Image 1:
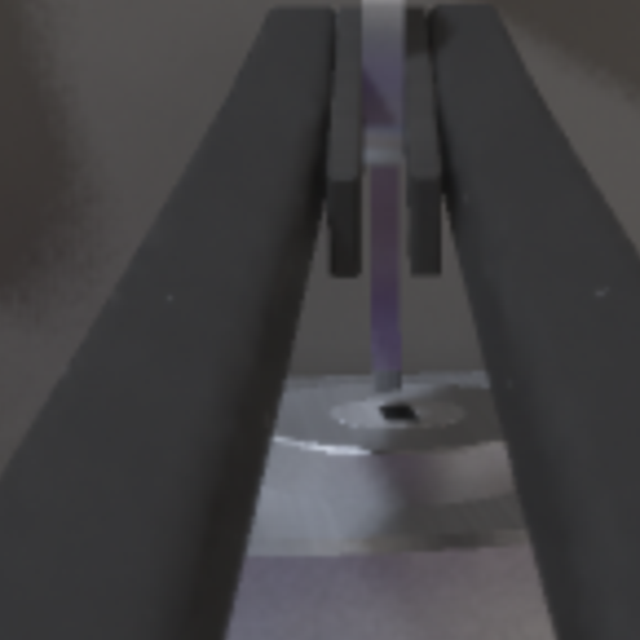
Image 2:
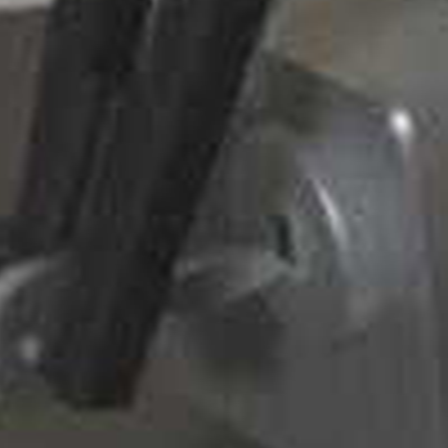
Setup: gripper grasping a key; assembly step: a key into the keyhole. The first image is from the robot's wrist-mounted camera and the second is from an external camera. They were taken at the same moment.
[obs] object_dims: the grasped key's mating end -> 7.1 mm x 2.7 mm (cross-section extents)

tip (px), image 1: (386, 388)
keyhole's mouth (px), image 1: (398, 413)
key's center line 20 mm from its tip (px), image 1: (384, 196)
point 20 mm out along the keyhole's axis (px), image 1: (397, 217)
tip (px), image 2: (278, 261)
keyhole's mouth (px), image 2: (285, 237)
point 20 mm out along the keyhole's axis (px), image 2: (160, 285)
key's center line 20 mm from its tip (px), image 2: (153, 300)
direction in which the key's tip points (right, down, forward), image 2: [0.81, -0.19, 0.56]
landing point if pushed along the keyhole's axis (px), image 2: (290, 256)
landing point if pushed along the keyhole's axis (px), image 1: (386, 407)

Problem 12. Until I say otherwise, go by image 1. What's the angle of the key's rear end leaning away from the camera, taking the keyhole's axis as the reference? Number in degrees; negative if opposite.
-5

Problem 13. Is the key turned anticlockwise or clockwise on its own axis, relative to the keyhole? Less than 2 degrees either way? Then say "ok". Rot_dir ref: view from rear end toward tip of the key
clockwise

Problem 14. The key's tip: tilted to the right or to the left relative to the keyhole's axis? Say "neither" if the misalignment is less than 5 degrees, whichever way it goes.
neither

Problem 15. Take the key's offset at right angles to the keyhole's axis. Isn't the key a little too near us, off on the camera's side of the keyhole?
No

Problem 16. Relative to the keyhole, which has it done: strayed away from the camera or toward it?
away
